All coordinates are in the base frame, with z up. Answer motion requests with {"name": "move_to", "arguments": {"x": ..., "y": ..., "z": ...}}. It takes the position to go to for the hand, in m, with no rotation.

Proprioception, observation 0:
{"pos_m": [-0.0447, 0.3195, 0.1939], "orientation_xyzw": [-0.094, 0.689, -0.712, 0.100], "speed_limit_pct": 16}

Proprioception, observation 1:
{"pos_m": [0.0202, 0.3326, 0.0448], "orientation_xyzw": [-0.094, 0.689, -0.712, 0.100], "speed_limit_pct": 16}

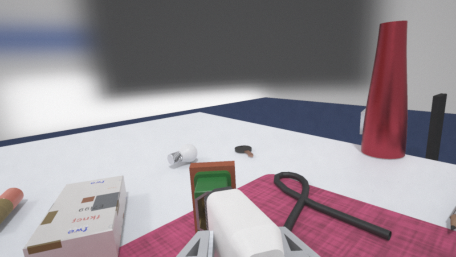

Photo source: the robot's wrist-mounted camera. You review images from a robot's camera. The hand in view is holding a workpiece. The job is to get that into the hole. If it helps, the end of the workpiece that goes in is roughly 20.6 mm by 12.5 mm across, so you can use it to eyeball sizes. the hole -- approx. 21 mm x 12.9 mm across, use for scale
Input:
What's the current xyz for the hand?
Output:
[0.0202, 0.3326, 0.0448]
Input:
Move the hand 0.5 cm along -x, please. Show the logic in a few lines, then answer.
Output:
Now at [0.0202, 0.3326, 0.0448]
Move by [-0.0050, 0.0000, 0.0000]
x: 0.0202 - 0.0050 = 0.0152
y: 0.3326 + 0.0000 = 0.3326
z: 0.0448 + 0.0000 = 0.0448
So: {"name": "move_to", "arguments": {"x": 0.0152, "y": 0.3326, "z": 0.0448}}
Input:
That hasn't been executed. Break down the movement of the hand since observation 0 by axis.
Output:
[0.0649, 0.0131, -0.1491]
